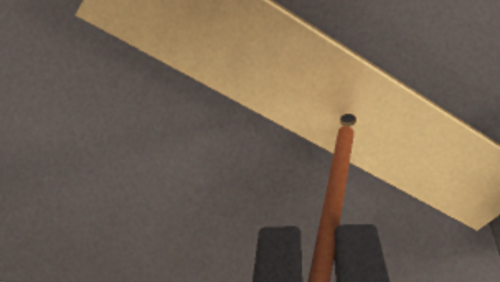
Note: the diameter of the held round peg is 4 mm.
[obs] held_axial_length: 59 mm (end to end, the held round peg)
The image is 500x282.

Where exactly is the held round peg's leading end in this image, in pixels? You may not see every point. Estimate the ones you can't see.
(346, 132)
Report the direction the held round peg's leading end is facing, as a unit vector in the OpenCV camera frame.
[0.16, -0.58, 0.80]
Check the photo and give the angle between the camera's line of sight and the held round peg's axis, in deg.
34°
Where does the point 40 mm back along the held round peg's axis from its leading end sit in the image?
(325, 247)
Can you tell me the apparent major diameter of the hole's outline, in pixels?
17 px
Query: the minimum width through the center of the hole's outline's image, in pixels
13 px
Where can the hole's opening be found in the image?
(348, 120)
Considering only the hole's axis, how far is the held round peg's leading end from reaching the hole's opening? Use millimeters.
2.1 mm
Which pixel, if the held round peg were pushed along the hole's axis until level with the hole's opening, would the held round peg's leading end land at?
(345, 126)
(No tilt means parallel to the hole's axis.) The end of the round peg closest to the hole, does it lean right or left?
It leans right.
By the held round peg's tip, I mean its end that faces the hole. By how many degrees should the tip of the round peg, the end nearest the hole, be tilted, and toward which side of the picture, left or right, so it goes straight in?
10° to the left
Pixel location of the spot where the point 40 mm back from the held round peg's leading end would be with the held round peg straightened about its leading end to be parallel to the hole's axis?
(362, 264)
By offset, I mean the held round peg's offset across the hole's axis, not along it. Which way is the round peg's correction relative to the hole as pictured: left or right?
Right
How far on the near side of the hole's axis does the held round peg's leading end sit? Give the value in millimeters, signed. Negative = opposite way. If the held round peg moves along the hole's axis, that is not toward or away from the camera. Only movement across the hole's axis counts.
-2.0
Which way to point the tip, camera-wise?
Toward the camera.
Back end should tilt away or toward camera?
away
